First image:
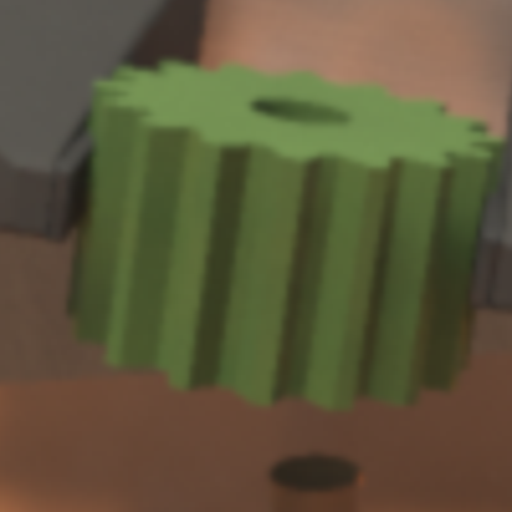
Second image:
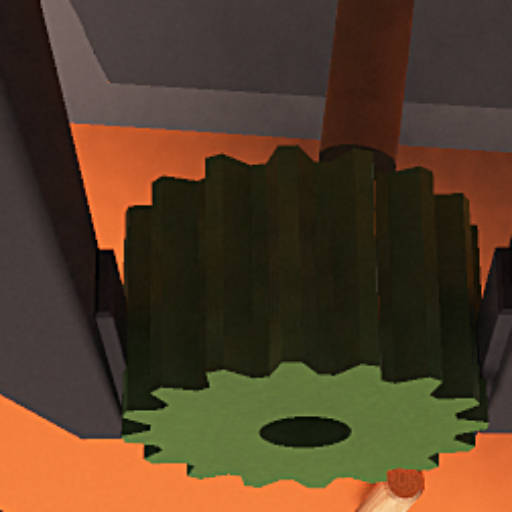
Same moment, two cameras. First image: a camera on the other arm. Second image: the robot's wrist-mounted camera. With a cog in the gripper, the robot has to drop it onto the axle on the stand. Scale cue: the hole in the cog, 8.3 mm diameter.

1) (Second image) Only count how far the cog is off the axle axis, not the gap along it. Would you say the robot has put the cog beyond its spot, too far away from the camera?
No

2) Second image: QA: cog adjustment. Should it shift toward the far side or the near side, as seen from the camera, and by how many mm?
Far side, 3.8 mm

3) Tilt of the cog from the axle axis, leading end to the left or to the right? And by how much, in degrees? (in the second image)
8° left

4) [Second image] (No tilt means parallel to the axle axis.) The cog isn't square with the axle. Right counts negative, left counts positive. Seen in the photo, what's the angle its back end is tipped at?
-8°

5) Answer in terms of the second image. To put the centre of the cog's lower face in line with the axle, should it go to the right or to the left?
right

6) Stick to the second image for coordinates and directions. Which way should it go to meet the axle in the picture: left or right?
Right

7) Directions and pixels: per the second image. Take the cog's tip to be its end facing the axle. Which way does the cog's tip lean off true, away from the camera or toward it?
Away

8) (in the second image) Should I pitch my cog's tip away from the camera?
No.
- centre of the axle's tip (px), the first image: (315,472)
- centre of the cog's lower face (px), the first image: (267,340)
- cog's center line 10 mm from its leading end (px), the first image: (284,223)
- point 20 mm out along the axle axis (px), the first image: (315,239)
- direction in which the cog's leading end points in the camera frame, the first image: [-0.15, 0.96, 0.23]
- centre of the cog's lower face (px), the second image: (301,235)
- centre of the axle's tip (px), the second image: (357,162)
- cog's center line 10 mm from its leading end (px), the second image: (303,335)
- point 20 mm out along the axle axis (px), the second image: (334,358)
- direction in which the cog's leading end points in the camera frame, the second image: [-0.04, -0.96, 0.27]
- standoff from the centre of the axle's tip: 0.98 cm
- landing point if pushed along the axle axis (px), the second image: (313,138)
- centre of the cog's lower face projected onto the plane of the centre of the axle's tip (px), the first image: (267,452)
